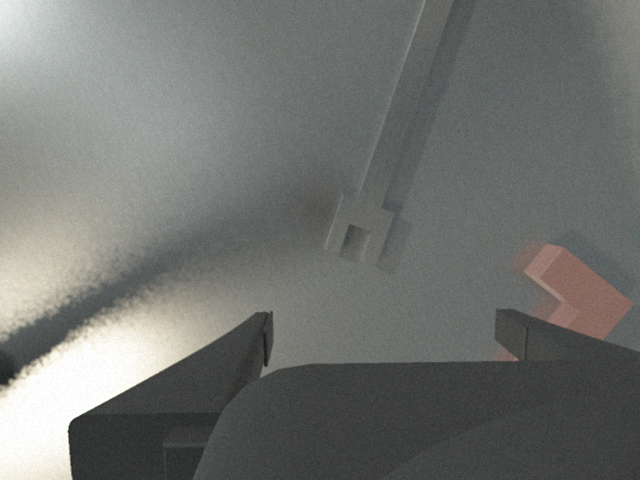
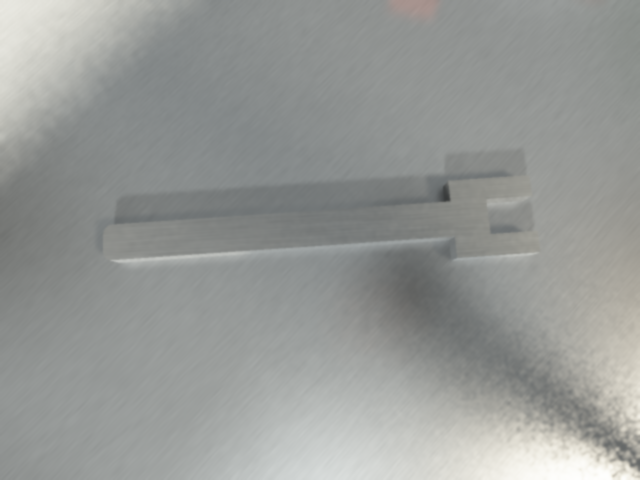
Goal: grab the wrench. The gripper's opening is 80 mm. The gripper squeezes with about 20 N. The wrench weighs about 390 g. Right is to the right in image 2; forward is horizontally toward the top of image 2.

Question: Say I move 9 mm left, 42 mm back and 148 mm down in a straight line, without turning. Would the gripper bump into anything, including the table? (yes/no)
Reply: no
